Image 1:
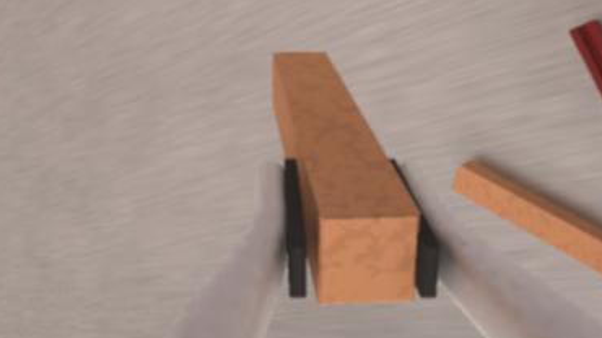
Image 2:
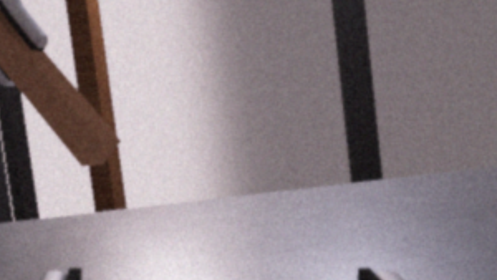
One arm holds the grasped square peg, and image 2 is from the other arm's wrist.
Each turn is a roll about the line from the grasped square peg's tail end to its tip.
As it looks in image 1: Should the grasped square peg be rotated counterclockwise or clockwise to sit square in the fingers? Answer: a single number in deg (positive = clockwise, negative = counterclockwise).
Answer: -0.3
